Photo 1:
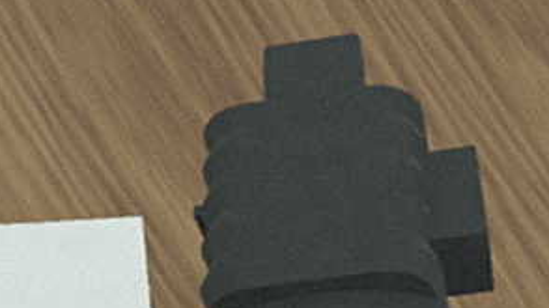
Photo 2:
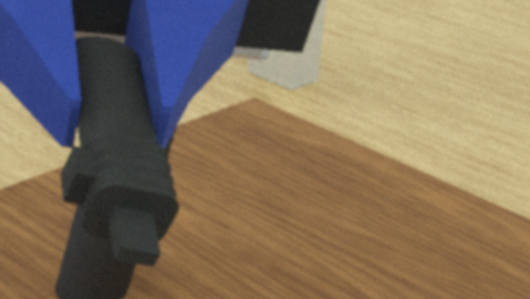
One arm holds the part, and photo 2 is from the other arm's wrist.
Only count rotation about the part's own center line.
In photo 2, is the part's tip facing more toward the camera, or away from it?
toward

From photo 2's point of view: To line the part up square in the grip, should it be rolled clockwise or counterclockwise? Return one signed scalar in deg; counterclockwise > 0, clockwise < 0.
+12.1

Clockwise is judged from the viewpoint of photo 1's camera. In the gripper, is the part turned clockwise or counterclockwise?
counterclockwise

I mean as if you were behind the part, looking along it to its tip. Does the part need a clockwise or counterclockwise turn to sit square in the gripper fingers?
clockwise
